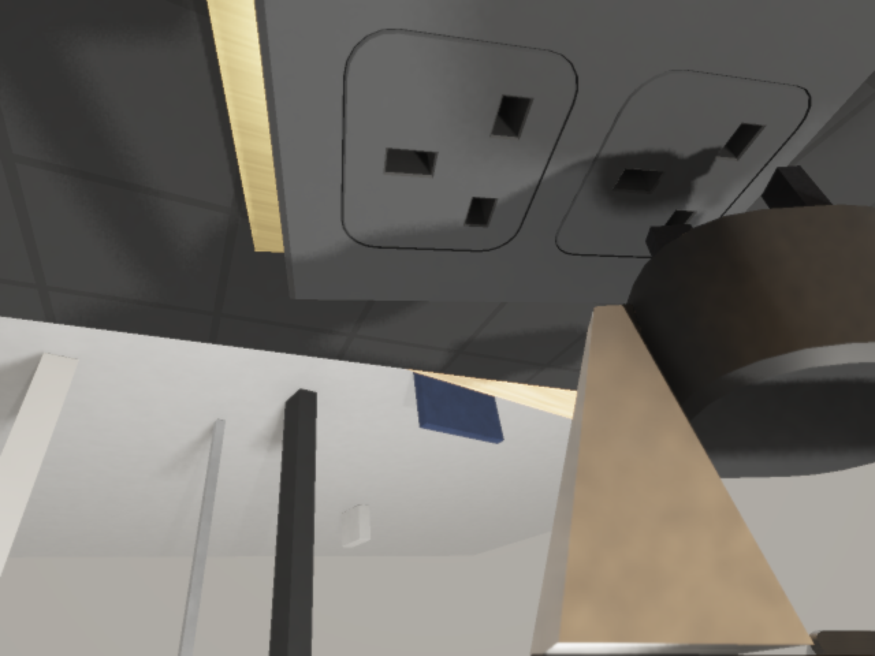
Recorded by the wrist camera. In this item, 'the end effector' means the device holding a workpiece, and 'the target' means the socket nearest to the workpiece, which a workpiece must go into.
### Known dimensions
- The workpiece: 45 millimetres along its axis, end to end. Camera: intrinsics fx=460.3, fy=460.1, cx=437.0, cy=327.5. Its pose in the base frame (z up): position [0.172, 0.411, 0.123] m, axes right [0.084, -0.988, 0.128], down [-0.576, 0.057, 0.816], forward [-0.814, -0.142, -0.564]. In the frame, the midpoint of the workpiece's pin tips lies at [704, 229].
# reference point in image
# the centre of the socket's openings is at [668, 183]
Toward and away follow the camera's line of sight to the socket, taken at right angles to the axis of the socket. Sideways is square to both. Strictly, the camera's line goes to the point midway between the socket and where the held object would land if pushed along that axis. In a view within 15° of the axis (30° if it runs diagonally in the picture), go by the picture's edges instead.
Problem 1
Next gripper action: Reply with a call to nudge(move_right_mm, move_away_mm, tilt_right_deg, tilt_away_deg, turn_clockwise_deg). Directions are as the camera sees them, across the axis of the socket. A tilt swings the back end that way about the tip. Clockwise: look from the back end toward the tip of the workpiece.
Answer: nudge(-0.9, -2.9, 3, 8, 15)
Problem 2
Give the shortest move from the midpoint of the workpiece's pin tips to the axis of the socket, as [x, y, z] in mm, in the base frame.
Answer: [1.2, 2.8, 0.0]
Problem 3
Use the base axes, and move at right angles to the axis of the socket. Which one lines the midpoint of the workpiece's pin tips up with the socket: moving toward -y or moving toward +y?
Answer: +y
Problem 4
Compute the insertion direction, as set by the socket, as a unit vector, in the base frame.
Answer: [0.00, 0.00, -1.00]
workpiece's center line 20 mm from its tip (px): [742, 301]
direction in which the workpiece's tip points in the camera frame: [0.01, -0.79, 0.62]
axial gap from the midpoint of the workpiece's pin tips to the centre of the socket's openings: 13 mm
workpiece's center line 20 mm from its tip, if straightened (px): [754, 305]
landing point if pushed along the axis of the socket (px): [677, 188]
